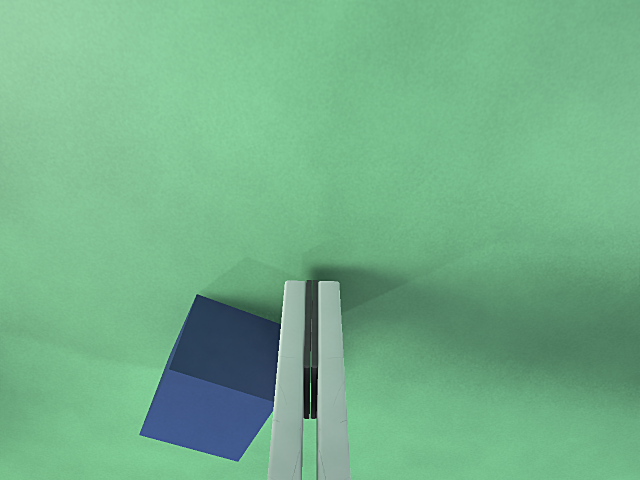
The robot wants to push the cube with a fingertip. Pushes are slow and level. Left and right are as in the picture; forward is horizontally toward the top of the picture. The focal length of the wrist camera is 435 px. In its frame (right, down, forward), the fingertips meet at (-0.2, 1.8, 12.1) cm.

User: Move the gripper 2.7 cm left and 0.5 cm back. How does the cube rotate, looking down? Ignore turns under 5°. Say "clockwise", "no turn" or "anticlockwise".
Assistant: anticlockwise

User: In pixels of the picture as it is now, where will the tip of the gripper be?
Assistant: (216, 321)

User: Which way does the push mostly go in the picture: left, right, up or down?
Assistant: left

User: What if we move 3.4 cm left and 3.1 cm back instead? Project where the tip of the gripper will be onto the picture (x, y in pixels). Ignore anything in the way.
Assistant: (205, 382)
